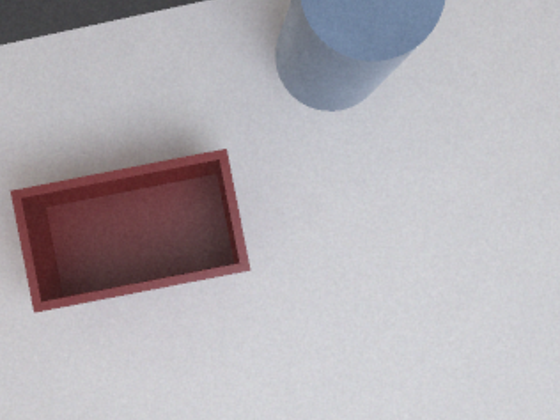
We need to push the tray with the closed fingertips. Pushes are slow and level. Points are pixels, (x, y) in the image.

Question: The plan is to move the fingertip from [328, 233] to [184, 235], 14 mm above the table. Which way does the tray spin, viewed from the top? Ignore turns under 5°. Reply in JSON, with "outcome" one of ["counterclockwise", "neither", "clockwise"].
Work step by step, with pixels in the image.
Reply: In the image, it goes mostly left.
The center of mass is at [136, 233].
The push's line passes through the center of mass.
Pushing left, through the center of mass, slides it with almost no turn.
Answer: {"outcome": "neither"}
